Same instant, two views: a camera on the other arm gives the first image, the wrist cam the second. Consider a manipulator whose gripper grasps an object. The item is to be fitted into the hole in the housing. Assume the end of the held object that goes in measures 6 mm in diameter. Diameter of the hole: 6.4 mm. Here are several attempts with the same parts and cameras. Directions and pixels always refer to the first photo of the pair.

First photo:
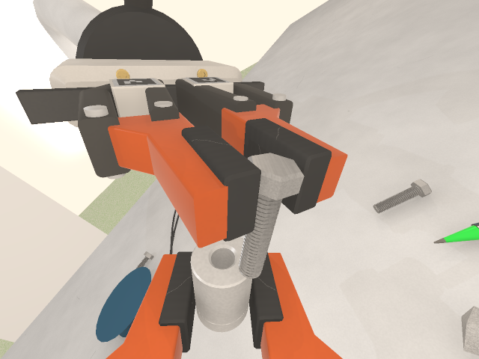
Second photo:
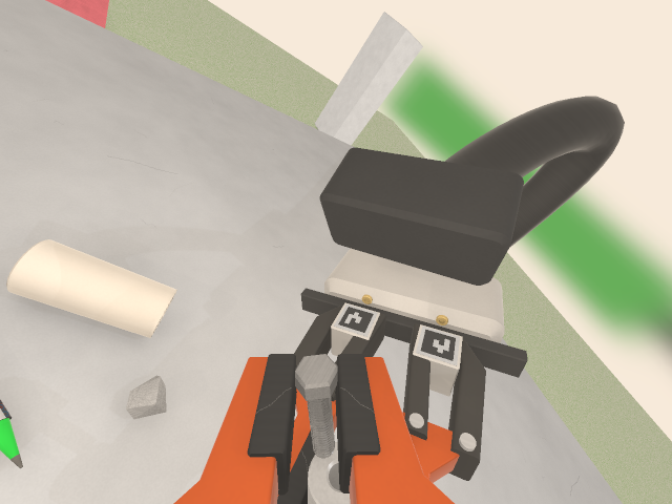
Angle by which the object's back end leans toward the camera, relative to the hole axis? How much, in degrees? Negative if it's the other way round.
-3
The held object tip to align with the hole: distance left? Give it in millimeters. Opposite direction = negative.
7.1
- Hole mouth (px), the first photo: [223, 256]
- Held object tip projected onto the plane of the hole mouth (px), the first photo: [249, 269]

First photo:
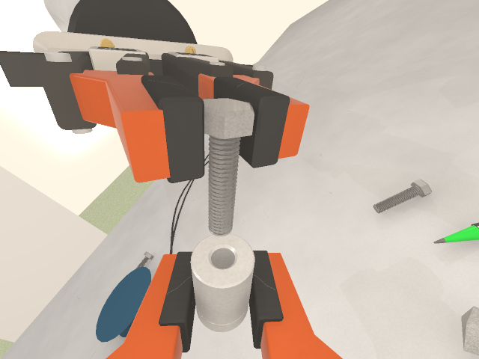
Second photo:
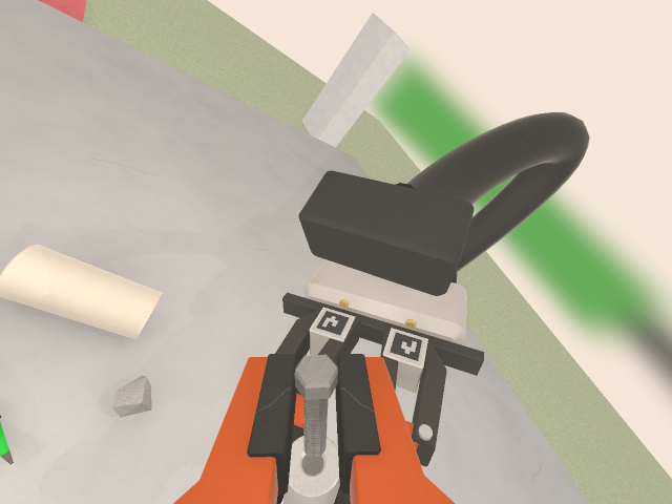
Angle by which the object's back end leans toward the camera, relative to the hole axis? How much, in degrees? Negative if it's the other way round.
-1
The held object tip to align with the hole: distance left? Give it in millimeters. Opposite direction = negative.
-0.7
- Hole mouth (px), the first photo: [223, 256]
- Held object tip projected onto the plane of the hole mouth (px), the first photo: [220, 252]

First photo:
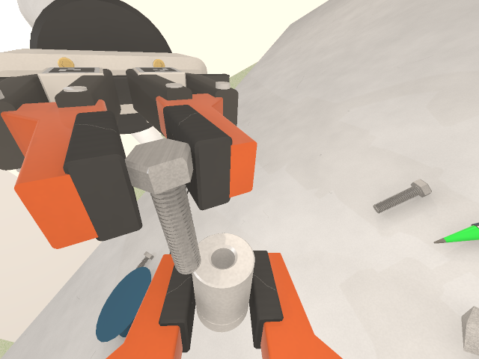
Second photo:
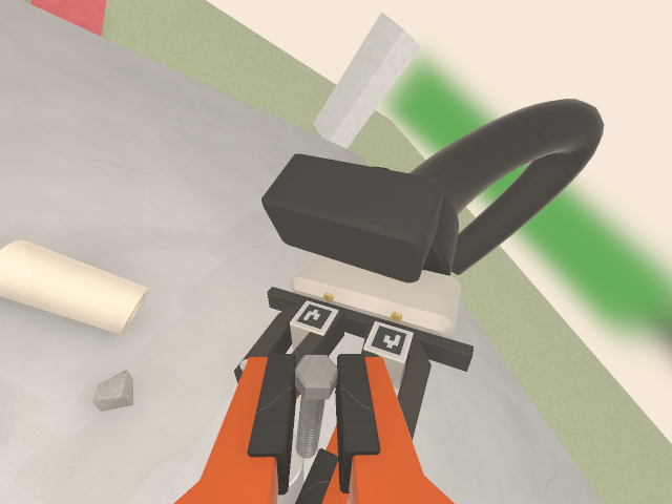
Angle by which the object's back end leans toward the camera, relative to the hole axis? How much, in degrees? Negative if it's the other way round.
1
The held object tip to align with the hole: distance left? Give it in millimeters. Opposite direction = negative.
-8.5
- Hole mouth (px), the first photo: [223, 256]
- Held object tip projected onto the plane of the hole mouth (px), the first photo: [189, 272]

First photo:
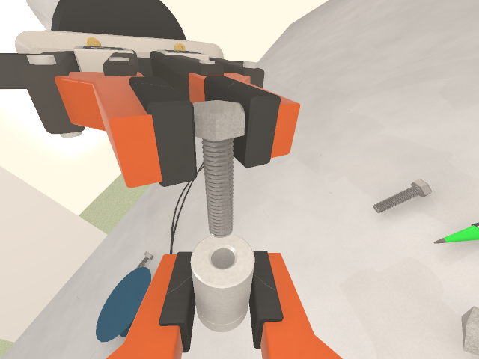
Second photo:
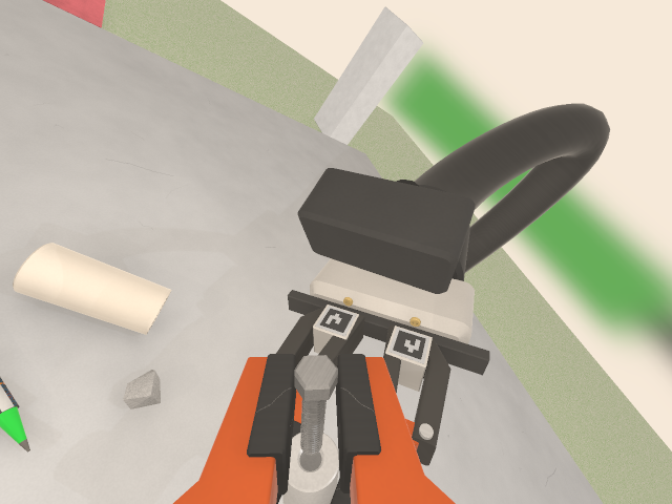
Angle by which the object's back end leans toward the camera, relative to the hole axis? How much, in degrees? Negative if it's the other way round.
-1
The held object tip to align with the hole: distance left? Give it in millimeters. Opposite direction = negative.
-0.6
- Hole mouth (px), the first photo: [223, 256]
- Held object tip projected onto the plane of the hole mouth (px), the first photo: [220, 252]
